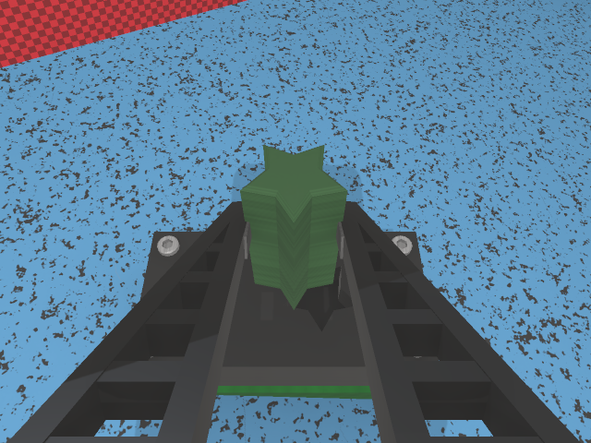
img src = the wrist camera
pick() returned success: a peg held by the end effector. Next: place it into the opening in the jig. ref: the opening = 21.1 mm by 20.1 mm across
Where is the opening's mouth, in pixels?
[320, 293]
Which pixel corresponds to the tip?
[293, 274]
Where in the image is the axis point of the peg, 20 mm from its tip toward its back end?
[293, 232]
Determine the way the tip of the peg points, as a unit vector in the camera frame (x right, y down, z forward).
[0.00, 0.57, 0.82]
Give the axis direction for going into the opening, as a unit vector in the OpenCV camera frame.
[0.00, 0.56, 0.83]
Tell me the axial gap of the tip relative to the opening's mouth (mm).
13
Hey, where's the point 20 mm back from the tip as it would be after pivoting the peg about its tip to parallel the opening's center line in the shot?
[293, 233]
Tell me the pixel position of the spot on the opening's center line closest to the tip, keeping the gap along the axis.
[322, 273]
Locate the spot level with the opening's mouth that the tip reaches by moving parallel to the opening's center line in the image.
[293, 294]
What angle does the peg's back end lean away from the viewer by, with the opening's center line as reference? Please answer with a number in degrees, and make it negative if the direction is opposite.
1
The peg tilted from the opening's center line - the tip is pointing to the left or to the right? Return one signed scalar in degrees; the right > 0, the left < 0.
0
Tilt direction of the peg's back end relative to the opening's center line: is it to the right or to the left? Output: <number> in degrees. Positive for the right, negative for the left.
0
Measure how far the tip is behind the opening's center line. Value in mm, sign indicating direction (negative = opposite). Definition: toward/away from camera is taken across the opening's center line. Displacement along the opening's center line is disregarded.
-1
